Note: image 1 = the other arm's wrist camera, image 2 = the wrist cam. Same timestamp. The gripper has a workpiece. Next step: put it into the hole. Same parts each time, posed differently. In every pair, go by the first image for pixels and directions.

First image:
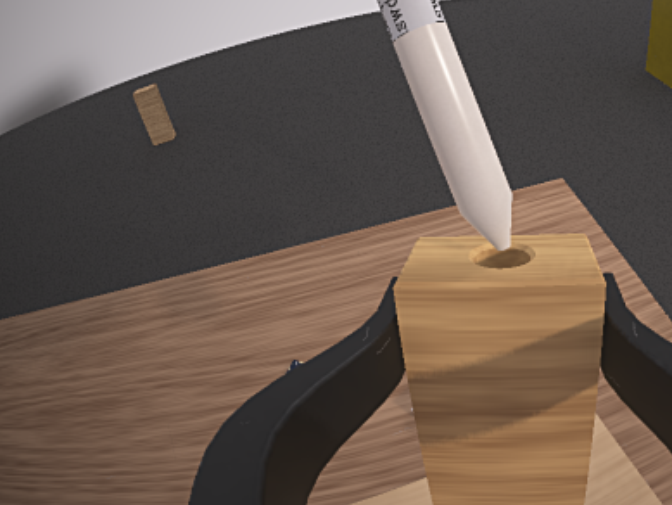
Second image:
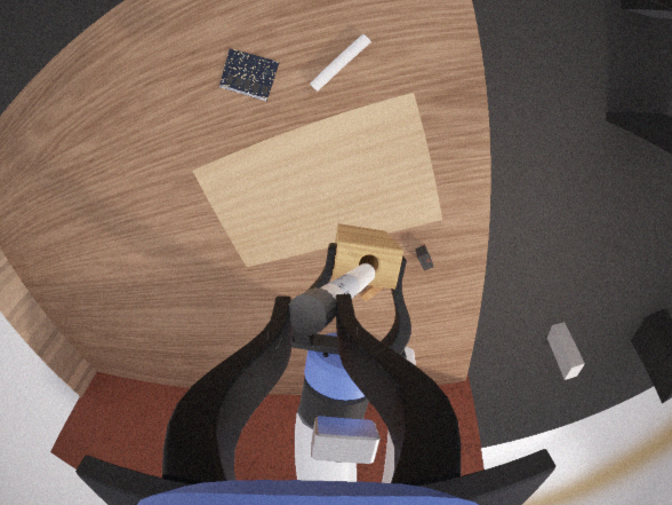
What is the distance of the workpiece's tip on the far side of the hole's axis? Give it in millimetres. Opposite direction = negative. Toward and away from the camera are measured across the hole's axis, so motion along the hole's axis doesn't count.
-3.2

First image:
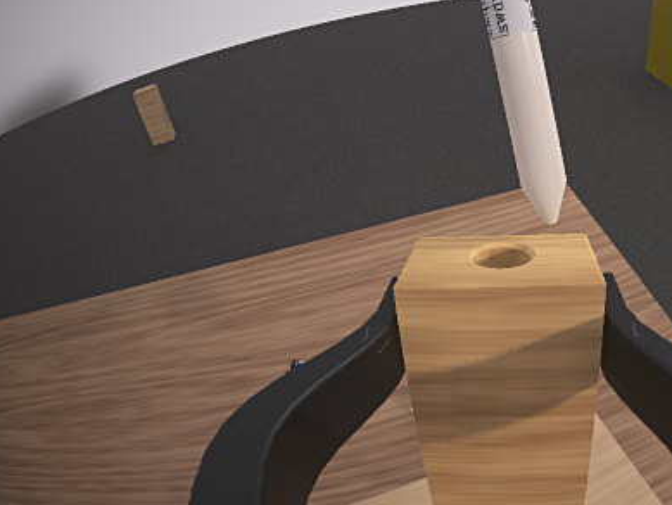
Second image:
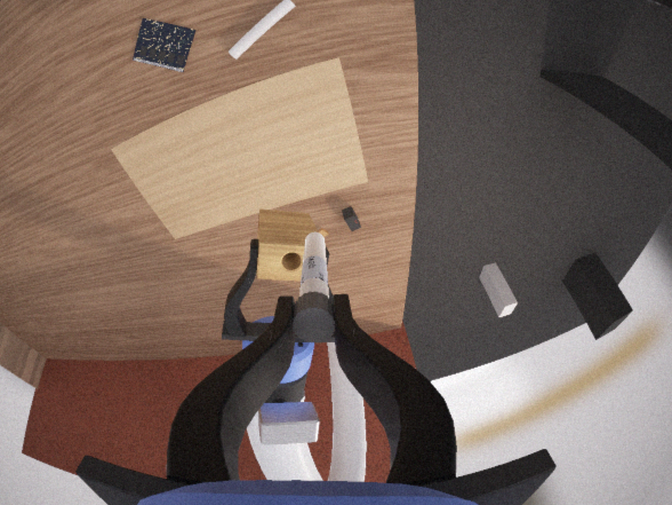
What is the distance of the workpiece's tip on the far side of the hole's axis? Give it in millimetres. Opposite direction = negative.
20.7

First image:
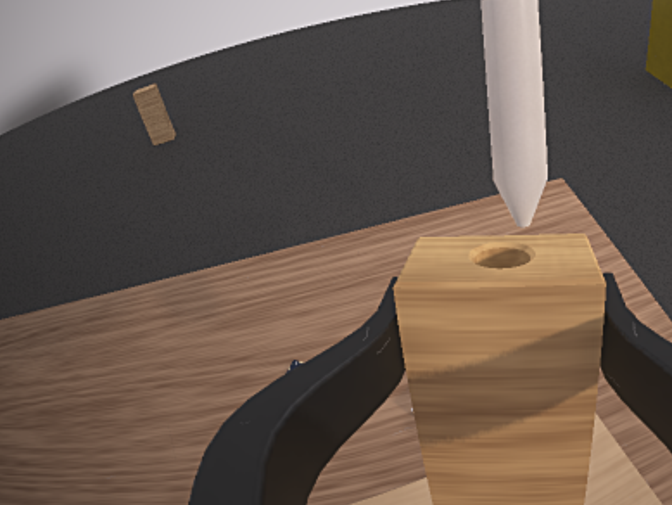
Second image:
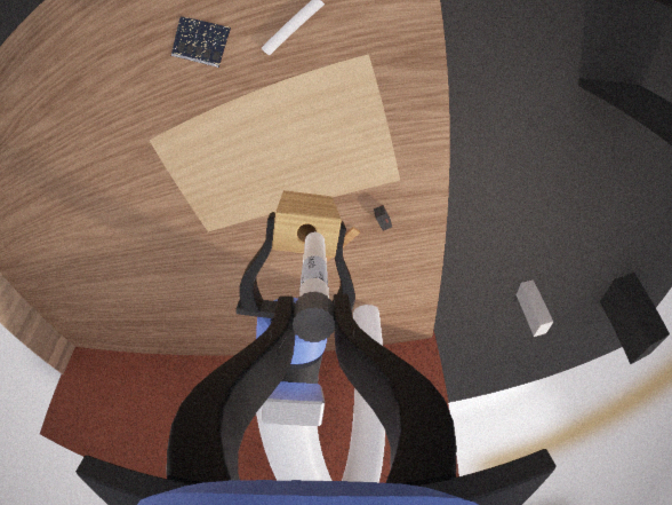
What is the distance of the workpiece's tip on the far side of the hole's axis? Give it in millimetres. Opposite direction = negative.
1.3

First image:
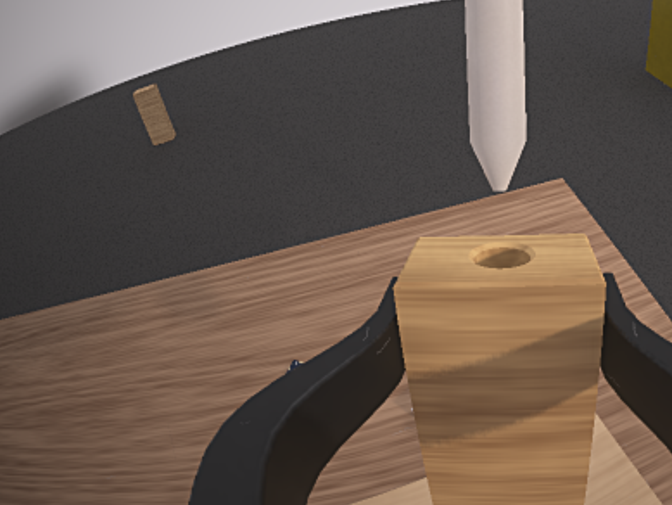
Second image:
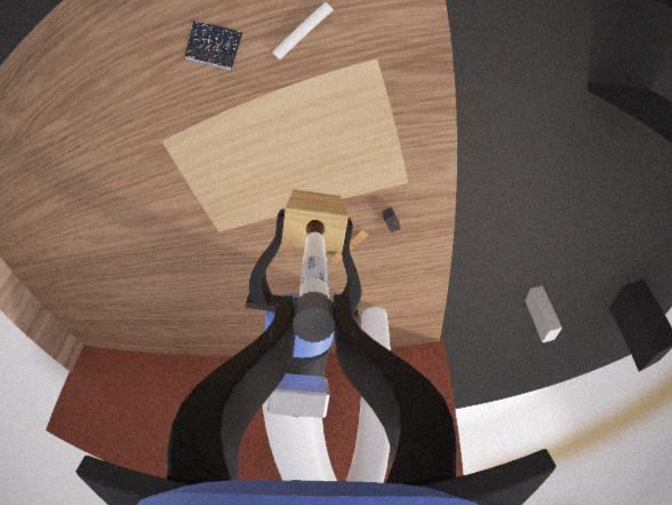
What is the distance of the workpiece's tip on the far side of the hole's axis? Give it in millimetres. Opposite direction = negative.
0.0
